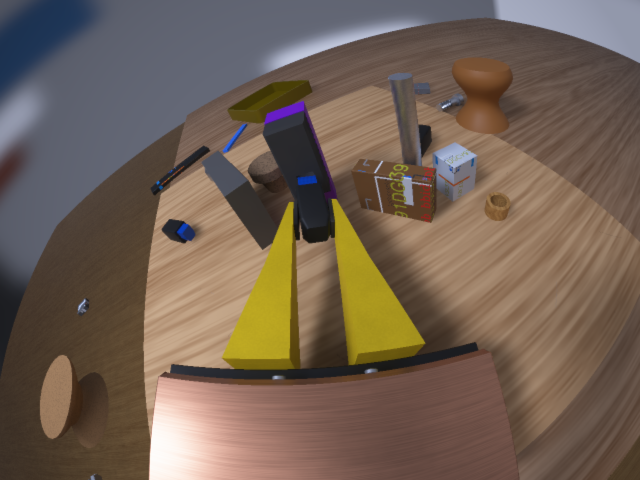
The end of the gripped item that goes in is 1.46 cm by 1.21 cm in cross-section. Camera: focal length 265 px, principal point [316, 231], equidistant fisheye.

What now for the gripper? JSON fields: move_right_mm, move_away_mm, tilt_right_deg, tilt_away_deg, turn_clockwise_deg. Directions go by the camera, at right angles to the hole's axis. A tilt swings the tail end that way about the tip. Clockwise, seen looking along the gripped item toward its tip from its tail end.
{"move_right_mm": 0.7, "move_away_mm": -0.9, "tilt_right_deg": -6, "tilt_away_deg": -2, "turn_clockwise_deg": -15}
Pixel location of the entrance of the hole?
[307, 182]
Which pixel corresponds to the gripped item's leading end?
[307, 184]
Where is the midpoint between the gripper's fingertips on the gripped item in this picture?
[313, 207]
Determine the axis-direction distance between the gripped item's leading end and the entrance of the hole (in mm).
2
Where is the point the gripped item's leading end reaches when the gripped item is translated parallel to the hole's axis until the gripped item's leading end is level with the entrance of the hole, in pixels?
[307, 183]
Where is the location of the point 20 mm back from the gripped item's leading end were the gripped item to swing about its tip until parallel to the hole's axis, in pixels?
[308, 203]
